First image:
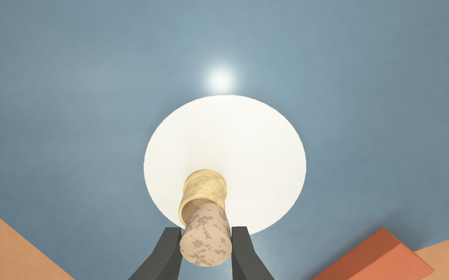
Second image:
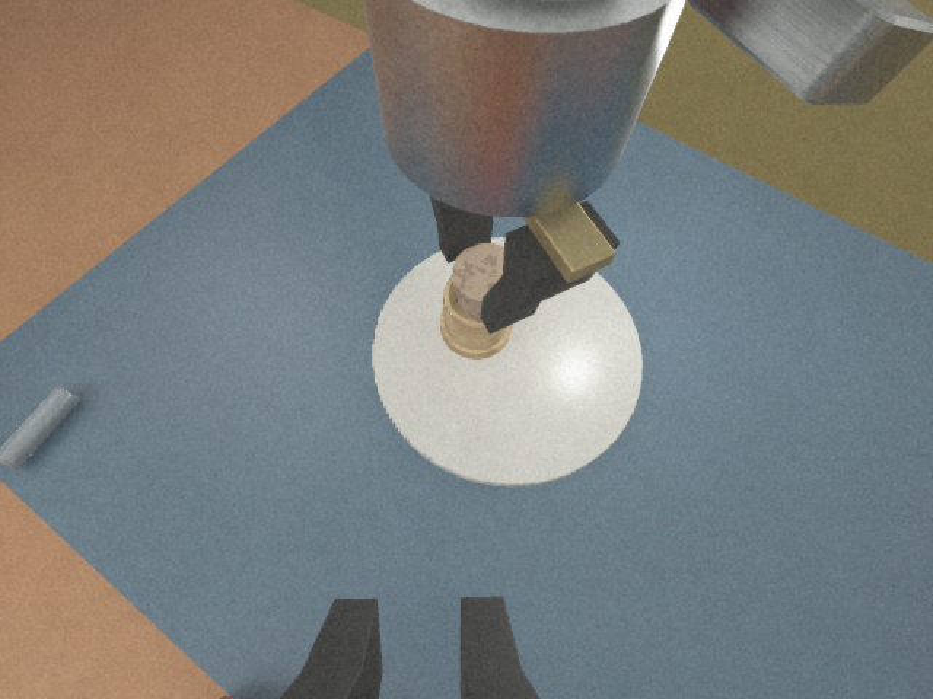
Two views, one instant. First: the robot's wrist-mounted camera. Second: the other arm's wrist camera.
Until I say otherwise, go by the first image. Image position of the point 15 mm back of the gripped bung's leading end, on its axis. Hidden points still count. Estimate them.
(207, 234)
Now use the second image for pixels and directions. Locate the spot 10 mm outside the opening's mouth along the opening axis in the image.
(480, 283)
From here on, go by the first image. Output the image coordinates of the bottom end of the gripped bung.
(209, 216)
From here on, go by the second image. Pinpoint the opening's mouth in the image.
(479, 294)
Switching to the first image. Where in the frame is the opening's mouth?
(201, 214)
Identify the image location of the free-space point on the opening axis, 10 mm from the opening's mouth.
(200, 226)
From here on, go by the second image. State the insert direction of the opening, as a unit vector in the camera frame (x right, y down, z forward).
[-0.04, 0.42, 0.91]
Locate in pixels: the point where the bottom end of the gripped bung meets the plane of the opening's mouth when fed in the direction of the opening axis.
(485, 304)
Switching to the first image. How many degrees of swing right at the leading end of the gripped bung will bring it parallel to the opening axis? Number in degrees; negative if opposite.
-2
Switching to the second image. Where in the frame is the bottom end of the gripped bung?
(485, 302)
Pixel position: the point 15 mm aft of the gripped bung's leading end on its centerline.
(487, 283)
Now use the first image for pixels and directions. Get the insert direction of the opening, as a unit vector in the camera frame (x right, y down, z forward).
[-0.02, -0.32, 0.95]
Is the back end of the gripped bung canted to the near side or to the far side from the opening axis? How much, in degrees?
1° to the far side
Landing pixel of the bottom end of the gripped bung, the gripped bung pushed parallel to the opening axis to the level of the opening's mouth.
(210, 214)
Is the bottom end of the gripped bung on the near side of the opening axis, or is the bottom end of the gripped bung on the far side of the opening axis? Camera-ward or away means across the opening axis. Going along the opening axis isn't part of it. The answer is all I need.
Near side
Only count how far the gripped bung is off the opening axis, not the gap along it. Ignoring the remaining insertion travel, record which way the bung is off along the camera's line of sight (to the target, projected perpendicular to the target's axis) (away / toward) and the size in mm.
Toward, 1.0 mm
